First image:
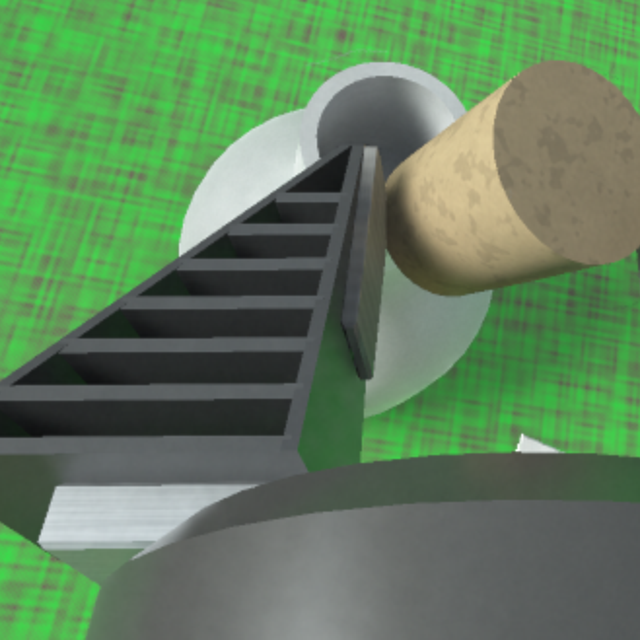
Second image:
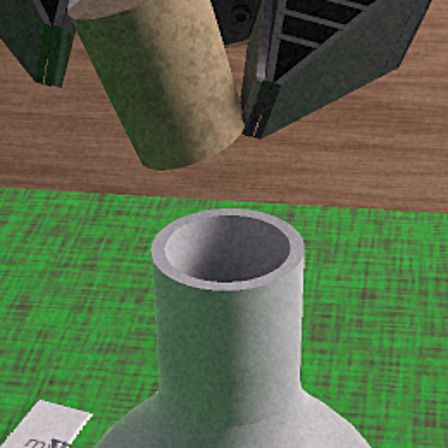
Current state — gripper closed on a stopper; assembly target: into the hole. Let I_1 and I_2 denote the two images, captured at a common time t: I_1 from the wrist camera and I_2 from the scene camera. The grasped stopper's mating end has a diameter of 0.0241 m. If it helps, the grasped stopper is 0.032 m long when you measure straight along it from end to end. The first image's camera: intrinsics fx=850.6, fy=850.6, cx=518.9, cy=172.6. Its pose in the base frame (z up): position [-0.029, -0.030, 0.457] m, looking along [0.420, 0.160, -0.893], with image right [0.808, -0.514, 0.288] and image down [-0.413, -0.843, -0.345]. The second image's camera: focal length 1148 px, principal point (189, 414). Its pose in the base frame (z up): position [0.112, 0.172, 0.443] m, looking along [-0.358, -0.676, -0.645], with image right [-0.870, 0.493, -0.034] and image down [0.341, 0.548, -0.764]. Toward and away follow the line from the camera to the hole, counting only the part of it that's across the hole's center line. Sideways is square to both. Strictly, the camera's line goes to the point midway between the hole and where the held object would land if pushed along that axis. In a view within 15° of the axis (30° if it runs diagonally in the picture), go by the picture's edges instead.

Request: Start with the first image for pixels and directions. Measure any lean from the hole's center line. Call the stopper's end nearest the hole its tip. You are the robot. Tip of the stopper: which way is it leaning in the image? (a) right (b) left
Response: b
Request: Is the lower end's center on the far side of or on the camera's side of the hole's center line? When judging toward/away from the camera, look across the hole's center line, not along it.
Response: camera's side
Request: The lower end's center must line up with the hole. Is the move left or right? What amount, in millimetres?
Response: left, 13.9 mm
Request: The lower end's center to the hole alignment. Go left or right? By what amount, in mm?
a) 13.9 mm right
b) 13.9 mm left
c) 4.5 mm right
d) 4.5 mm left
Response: b
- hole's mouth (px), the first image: (390, 140)
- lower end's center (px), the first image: (446, 222)
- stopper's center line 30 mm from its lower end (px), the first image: (572, 164)
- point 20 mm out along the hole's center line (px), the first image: (411, 89)
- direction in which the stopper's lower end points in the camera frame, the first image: [-0.57, 0.28, 0.77]
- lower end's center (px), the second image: (192, 139)
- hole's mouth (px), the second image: (227, 247)
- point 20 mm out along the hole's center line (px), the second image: (226, 153)
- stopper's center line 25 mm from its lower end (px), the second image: (146, 21)
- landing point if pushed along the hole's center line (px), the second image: (194, 200)
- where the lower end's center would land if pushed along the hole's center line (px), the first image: (429, 247)
